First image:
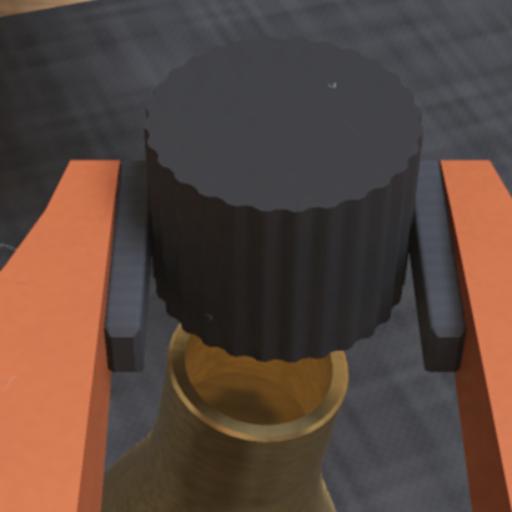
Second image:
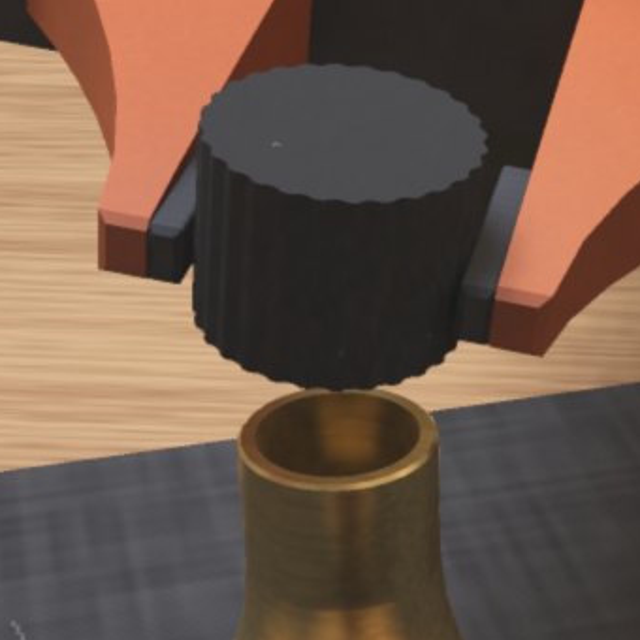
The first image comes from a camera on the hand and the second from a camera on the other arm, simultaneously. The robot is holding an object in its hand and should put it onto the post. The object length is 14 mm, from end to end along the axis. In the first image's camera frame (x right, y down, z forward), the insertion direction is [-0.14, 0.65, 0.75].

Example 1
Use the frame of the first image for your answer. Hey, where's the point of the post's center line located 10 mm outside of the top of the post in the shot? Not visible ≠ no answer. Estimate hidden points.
(279, 282)

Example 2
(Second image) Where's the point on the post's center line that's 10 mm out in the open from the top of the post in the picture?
(331, 308)

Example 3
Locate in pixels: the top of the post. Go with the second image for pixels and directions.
(337, 433)

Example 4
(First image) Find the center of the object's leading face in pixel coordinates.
(279, 267)

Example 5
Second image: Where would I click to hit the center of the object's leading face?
(328, 311)

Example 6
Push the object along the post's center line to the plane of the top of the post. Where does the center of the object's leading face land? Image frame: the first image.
(258, 350)

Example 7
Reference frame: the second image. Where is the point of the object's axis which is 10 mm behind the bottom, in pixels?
(339, 184)

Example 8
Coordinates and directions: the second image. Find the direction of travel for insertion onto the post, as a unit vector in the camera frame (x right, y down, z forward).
[0.03, 0.88, 0.47]

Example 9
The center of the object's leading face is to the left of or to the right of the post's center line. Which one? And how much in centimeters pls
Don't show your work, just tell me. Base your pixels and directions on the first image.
Left, 0.03 cm

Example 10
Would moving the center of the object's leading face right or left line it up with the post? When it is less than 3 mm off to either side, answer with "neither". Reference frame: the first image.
neither

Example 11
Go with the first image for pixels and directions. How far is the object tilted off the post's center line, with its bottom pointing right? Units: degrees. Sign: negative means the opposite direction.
9

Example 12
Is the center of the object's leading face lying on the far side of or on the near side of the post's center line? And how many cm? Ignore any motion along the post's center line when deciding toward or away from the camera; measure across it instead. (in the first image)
Far side, 0.11 cm

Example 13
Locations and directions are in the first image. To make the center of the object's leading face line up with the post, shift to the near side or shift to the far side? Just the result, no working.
Near side

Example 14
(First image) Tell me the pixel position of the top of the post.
(259, 362)

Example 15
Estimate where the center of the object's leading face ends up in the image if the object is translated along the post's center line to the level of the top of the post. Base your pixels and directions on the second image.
(334, 440)

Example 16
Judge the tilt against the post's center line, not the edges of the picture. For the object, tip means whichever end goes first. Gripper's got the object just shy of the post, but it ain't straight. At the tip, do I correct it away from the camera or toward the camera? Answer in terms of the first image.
Away

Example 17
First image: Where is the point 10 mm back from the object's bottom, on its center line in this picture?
(282, 164)
